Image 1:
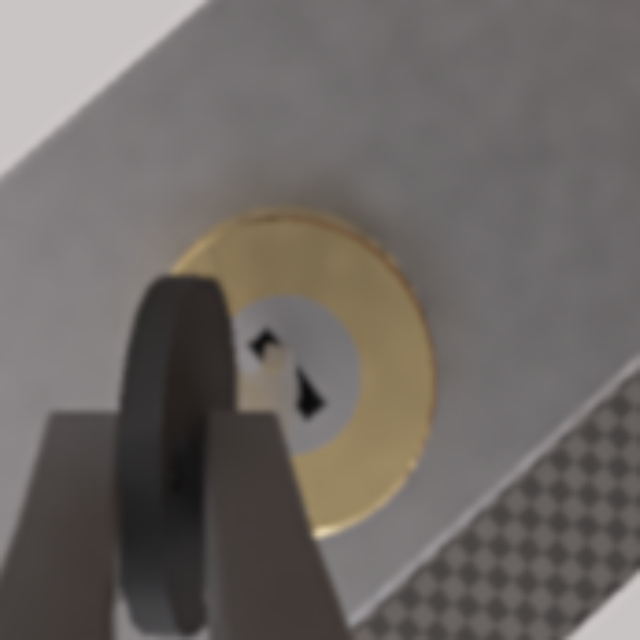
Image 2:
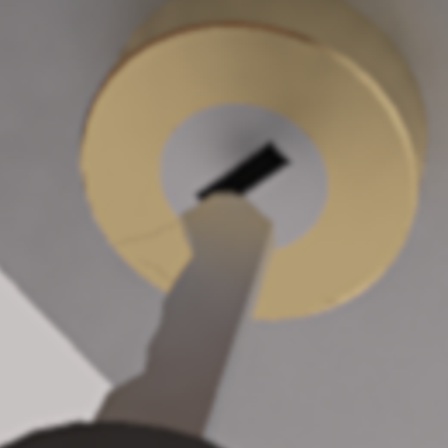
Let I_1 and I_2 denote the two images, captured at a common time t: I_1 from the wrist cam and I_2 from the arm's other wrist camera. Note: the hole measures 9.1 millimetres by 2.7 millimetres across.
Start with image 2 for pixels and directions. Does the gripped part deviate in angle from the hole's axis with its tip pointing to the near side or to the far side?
Near side

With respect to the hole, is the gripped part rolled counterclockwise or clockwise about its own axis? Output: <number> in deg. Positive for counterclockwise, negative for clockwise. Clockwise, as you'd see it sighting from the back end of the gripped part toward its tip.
-40

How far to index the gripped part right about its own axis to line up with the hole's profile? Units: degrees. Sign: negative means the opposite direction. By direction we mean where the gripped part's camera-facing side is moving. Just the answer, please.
-40

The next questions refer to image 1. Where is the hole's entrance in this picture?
(287, 374)

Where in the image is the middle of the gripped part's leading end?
(285, 382)

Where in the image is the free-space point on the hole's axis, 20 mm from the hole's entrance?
(283, 418)

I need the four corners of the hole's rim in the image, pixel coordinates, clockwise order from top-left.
(246, 344), (267, 326), (327, 403), (306, 422)

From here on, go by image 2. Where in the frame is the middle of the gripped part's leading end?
(231, 205)

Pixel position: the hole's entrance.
(242, 178)

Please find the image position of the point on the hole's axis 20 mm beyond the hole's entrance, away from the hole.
(194, 303)

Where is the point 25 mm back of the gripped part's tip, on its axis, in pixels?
(152, 423)

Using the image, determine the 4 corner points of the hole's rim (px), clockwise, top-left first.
(193, 194), (271, 139), (292, 162), (214, 216)

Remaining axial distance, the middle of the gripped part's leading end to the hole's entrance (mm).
4.6 mm

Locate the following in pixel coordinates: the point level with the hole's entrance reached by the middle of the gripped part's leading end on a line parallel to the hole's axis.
(241, 179)

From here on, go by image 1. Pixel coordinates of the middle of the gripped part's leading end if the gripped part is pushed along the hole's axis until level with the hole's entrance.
(286, 373)
